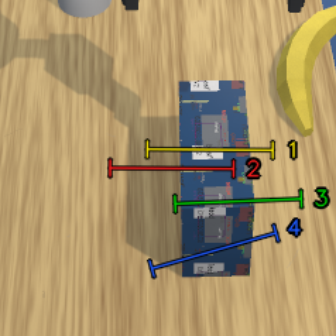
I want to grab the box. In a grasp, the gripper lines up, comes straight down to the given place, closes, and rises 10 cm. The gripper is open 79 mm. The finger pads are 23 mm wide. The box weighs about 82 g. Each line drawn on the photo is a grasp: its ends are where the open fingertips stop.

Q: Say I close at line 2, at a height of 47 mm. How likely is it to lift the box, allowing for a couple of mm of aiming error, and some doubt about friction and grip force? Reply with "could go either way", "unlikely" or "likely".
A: unlikely
